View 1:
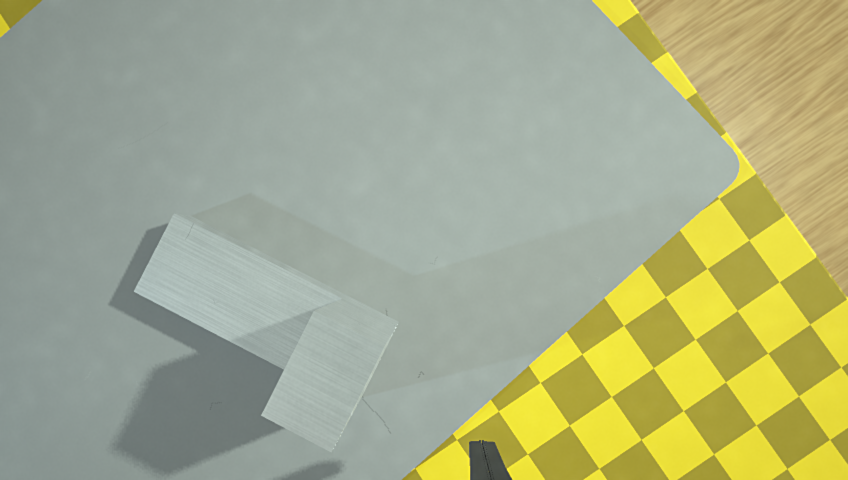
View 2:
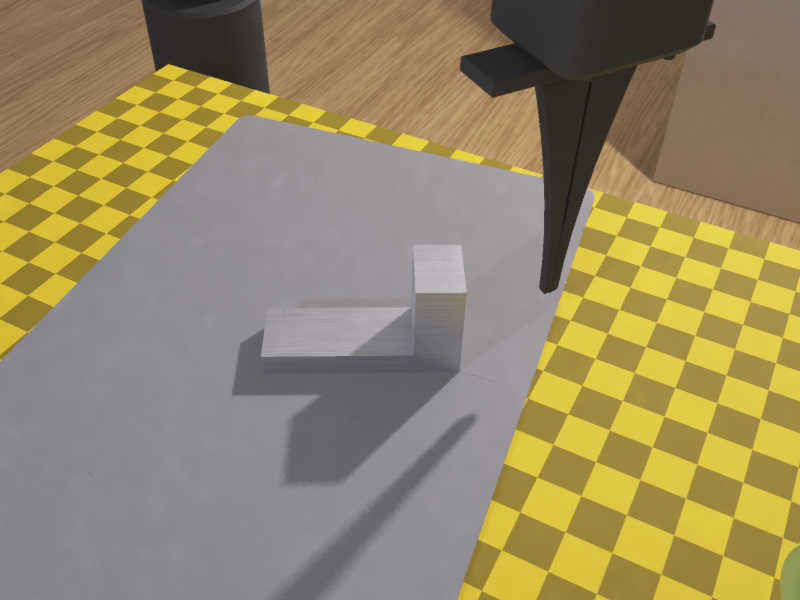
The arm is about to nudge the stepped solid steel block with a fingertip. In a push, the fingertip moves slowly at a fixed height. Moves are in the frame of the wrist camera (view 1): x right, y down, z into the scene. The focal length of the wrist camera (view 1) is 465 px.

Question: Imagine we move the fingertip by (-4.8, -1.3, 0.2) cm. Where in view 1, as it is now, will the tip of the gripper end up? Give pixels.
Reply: (321, 402)

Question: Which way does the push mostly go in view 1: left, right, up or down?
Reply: left

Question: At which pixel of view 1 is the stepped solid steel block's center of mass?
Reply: (297, 330)

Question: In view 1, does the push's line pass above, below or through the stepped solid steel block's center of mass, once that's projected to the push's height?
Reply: Below it

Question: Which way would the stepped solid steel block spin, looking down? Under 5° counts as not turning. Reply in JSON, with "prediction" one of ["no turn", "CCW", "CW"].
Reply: {"prediction": "CW"}
